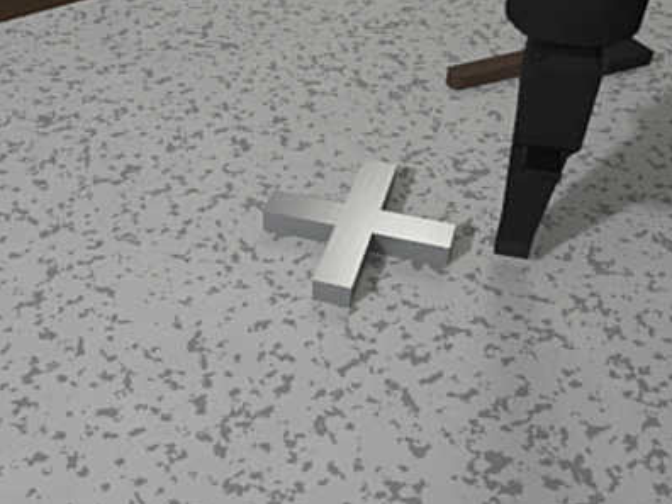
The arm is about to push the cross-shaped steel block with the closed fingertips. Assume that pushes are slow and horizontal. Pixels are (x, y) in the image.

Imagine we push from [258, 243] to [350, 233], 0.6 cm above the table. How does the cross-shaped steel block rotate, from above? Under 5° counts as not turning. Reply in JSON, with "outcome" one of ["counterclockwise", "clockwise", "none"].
{"outcome": "none"}
